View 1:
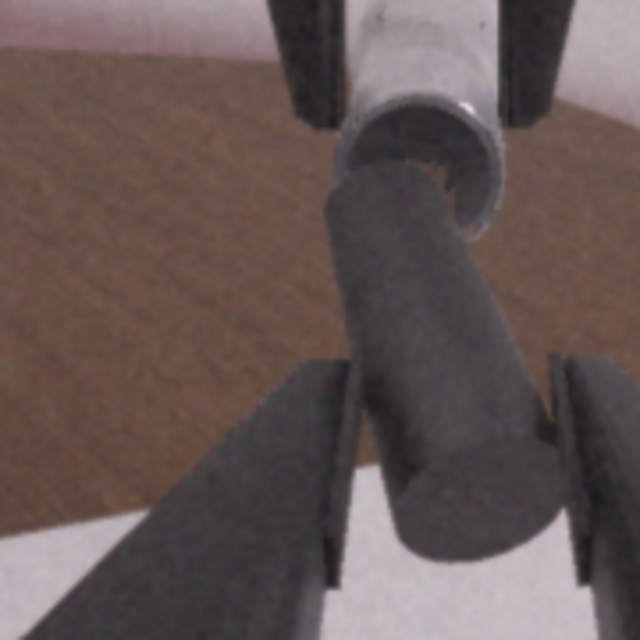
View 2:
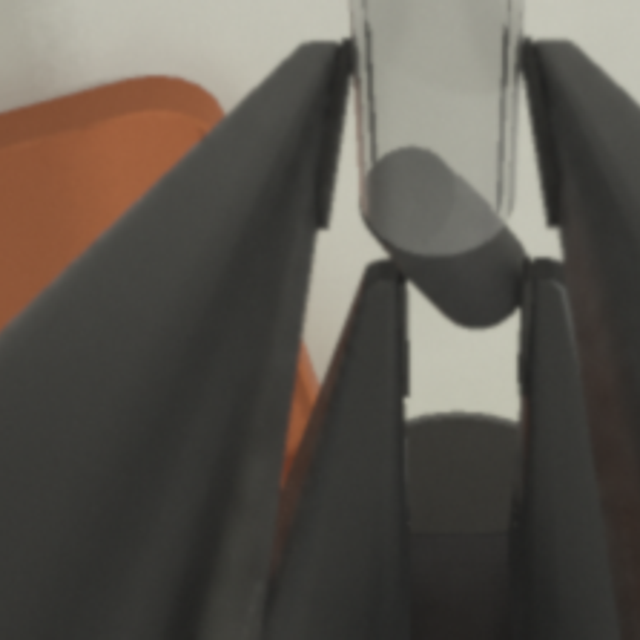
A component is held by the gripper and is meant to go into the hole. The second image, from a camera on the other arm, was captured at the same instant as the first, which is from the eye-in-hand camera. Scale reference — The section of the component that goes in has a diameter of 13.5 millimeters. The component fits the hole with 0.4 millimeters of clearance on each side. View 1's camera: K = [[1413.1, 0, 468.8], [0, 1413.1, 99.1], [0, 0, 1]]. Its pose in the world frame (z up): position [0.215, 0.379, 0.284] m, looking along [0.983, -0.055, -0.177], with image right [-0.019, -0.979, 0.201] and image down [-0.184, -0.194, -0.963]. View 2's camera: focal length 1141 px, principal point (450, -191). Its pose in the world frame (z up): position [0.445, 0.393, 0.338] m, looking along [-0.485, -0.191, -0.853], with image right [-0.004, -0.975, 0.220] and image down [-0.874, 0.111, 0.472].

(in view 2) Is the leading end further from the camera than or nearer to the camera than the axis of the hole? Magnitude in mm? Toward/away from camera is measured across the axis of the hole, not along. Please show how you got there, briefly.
View 2: leading end at (406, 195), hole at (437, 191)
View 1: leading end at (381, 207), hole at (418, 176)
Let g be the gap along the axis, d the offset away from view 2's camera, and s the offset to the right in view 2
s ≈ -3.4 mm
In view 2 it looks 0.4 mm out along the axis: 0.65 g - 0.76 d - 0.02 s = 0.4
In view 1 it looks 3.3 mm out along the axis: 0.27 g + 0.96 d - 0.07 s = 3.3
Solving: g = 3.2 mm, d = 2.3 mm
Answer: further, 2.3 mm

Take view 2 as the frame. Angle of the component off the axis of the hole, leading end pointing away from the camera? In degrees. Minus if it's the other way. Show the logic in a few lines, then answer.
Leading end at (406, 195)
30 mm back along its center line: (469, 263)
If it were straight, that would be at (410, 360)
The difference has a component of 78.6 px further from the camera
At about 6.91 px/mm, that's 78.6 / 6.91 = 11.4 mm
Its rear end leans asin(11.4 / 30) = 22° that way, so its leading end points nearer to the camera
Answer: -22

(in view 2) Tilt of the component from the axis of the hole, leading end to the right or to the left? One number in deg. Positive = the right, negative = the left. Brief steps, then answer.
Leading end at (406, 195)
30 mm back along its center line: (469, 263)
If it were straight, that would be at (410, 360)
The difference has a component of 60.7 px to the right
At about 7.74 px/mm, that's 60.7 / 7.74 = 7.8 mm
Its rear end leans asin(7.8 / 30) = 15° that way, so its leading end points to the left
Answer: -15
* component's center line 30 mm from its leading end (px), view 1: (464, 445)
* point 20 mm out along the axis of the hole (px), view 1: (413, 240)
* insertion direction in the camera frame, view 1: [-0.01, -0.22, 0.98]
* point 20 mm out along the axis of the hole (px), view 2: (438, 308)
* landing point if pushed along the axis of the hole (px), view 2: (406, 175)
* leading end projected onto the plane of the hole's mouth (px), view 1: (383, 198)
